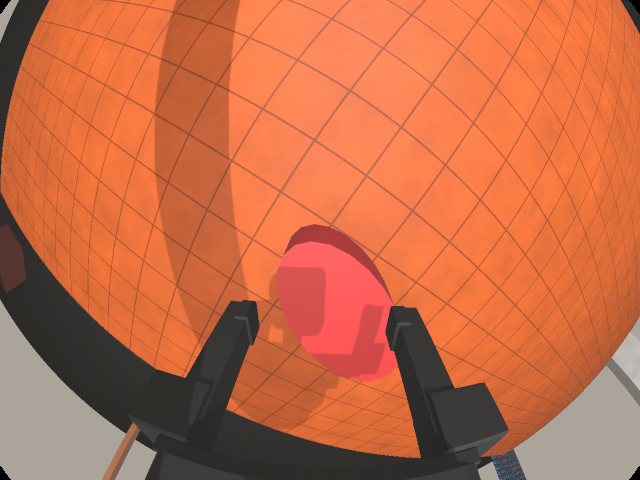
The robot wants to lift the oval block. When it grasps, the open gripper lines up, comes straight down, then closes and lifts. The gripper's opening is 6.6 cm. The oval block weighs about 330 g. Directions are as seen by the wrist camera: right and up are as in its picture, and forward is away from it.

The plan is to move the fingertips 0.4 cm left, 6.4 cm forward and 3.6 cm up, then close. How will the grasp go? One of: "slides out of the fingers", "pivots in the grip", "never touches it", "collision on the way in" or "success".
collision on the way in

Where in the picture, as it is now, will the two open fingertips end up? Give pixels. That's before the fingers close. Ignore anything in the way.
(273, 242) and (360, 245)

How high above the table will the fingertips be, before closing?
1.3 cm

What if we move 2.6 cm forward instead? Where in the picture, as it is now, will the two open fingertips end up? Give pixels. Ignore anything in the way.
(268, 302) and (376, 306)

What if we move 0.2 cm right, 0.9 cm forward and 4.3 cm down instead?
(269, 377) and (380, 380)

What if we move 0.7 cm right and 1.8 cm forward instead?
(276, 306) and (390, 309)

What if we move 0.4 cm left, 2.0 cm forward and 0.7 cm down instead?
(260, 315) and (371, 319)
